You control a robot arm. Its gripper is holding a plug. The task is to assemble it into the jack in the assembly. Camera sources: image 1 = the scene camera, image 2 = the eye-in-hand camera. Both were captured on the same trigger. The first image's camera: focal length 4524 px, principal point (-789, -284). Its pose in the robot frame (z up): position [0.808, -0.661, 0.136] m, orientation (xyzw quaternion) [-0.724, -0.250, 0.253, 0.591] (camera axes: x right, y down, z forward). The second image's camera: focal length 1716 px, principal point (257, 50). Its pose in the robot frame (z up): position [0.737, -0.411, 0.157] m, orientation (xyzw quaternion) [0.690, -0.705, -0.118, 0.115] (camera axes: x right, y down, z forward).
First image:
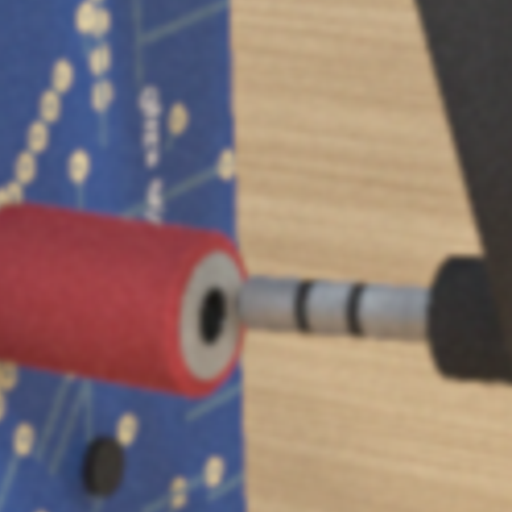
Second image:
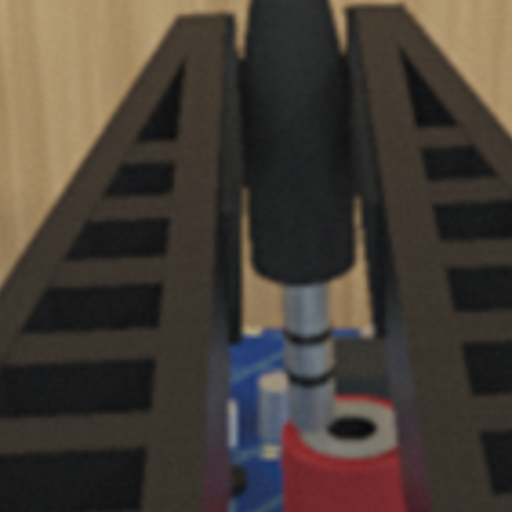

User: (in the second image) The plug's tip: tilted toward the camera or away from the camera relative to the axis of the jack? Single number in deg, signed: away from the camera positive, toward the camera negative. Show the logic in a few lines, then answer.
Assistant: Tip at (312, 421)
30 mm back along its center line: (292, 52)
If it were straight, that would be at (307, 40)
The difference has a component of 10.6 px toward the camera
At about 4.74 px/mm, that's 10.6 / 4.74 = 2.2 mm
Its back end leans asin(2.2 / 30) = 4° that way, so its tip points away from the camera
Answer: +4

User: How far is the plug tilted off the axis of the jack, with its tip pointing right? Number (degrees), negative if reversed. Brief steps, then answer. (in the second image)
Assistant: Tip at (312, 421)
30 mm back along its center line: (292, 52)
If it were straight, that would be at (307, 40)
The difference has a component of 15.2 px left
At about 14.66 px/mm, that's 15.2 / 14.66 = 1.0 mm
Its back end leans asin(1.0 / 30) = 2° that way, so its tip points right
Answer: +2
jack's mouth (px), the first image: (211, 315)
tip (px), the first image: (245, 302)
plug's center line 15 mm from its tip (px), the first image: (468, 318)
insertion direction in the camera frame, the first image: [-0.75, -0.06, 0.66]
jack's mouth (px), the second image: (351, 428)
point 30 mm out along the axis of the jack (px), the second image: (349, 48)
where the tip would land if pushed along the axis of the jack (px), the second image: (312, 430)
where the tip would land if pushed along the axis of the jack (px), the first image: (234, 300)
